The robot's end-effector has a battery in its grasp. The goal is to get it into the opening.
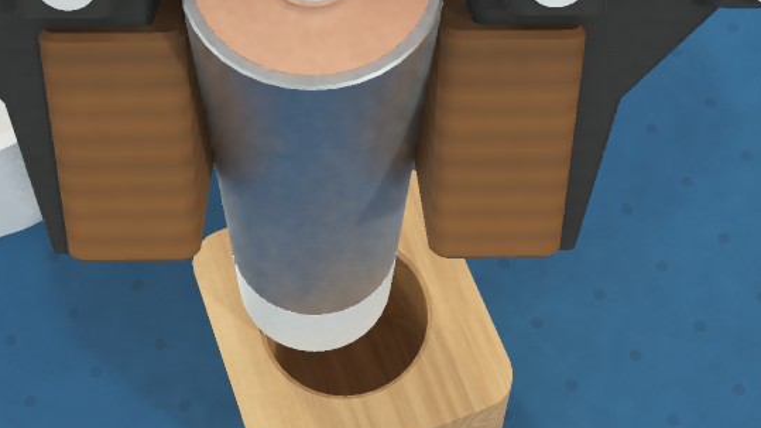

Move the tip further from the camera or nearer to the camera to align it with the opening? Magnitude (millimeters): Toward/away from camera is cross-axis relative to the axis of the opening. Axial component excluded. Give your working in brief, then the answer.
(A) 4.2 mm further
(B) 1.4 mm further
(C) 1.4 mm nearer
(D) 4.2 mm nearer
Tip at [315, 278], opening at [345, 314]
Gap along the axis ≈ 2.9 mm
Pushed straight in, it lands at [317, 287]
Its miss has a component of 32.3 px further from the camera
Scale that way ≈ 7.65 px/mm
Offset = 32.3 / 7.65 = 4.2 mm
So: D
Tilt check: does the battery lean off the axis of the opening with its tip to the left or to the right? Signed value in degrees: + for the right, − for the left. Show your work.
Tip at [315, 278]
50 mm back along its center line: [313, 76]
If it were straight, that would be at [257, 54]
The difference has a component of 49.5 px to the right
At about 12.37 px/mm, that's 49.5 / 12.37 = 4.0 mm
Its rear end leans asin(4.0 / 50) = 5° that way, so its tip points to the left
So: -5
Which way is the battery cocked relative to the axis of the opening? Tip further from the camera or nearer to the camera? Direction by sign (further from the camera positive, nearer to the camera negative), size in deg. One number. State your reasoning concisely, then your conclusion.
Tip at [315, 278]
50 mm back along its center line: [313, 76]
If it were straight, that would be at [257, 54]
The difference has a component of 32.2 px nearer to the camera
At about 10.51 px/mm, that's 32.2 / 10.51 = 3.1 mm
Its rear end leans asin(3.1 / 50) = 4° that way, so its tip points further from the camera
So: 4
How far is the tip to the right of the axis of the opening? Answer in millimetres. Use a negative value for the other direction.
-2.6
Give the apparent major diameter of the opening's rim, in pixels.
165
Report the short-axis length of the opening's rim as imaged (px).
155
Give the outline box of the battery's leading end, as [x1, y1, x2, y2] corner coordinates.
[239, 209, 390, 352]
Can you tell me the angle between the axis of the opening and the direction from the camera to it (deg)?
20
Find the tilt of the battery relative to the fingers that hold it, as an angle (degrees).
37
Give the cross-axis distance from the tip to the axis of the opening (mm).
5.0
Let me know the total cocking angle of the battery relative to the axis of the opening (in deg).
6
